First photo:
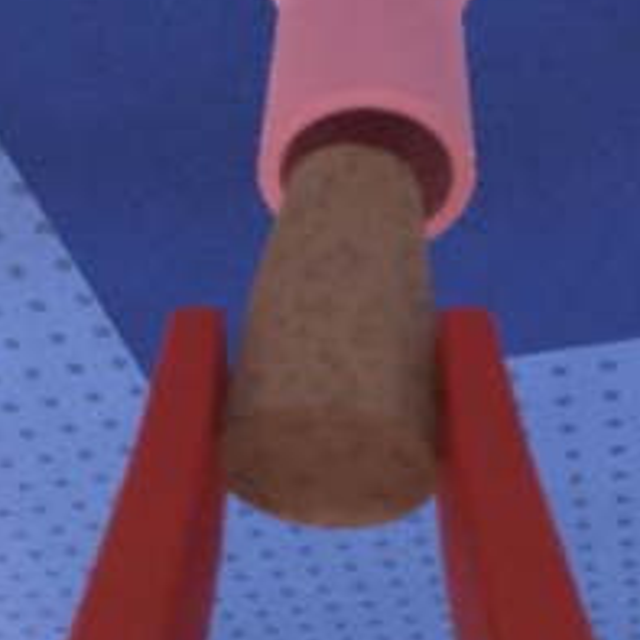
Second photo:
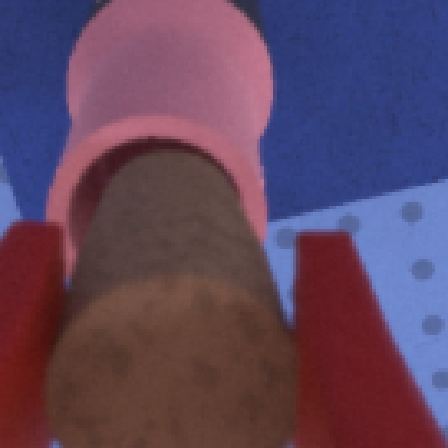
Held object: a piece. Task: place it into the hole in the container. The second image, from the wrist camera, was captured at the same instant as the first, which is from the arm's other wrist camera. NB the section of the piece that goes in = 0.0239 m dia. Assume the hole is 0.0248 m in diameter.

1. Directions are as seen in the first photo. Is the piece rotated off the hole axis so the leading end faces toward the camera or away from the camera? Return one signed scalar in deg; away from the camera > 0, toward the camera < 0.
-1.4

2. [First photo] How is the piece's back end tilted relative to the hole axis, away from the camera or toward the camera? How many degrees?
away, 1.4°

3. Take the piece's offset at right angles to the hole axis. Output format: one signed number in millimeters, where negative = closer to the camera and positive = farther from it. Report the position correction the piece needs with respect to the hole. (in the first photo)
-2

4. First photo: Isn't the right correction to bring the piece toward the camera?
Yes

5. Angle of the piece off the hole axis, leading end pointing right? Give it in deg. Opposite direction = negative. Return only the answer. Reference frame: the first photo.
2.6

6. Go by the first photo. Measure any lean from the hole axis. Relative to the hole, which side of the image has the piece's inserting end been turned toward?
Right
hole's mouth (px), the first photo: (366, 177)
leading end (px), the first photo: (353, 195)
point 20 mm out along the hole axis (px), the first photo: (364, 279)
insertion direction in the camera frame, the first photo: [0.04, -0.68, 0.74]
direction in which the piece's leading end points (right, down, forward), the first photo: [0.08, -0.69, 0.72]
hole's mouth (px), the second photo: (156, 221)
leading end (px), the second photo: (169, 216)
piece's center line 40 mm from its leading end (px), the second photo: (174, 368)
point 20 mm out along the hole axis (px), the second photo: (150, 289)
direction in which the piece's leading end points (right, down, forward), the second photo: [-0.04, -0.25, 0.97]
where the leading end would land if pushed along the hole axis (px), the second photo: (169, 210)
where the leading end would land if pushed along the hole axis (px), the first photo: (353, 186)
